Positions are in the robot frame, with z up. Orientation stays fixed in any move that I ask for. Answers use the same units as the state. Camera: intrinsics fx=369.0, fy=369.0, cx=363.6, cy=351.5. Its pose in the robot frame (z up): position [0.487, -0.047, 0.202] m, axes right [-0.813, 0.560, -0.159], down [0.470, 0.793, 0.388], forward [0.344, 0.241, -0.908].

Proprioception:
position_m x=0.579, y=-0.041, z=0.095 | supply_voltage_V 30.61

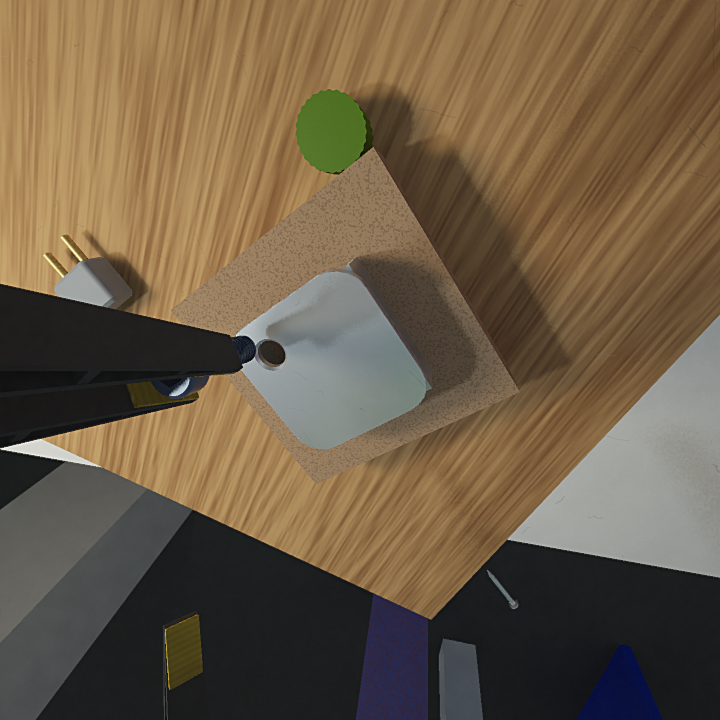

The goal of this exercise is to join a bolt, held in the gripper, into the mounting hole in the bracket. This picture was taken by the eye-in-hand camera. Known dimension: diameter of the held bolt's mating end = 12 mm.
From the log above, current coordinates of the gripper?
x=0.579, y=-0.041, z=0.095
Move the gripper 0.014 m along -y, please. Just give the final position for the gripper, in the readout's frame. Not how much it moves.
x=0.579, y=-0.055, z=0.095
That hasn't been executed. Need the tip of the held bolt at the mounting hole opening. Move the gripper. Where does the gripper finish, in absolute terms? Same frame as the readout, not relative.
x=0.579, y=-0.031, z=0.083
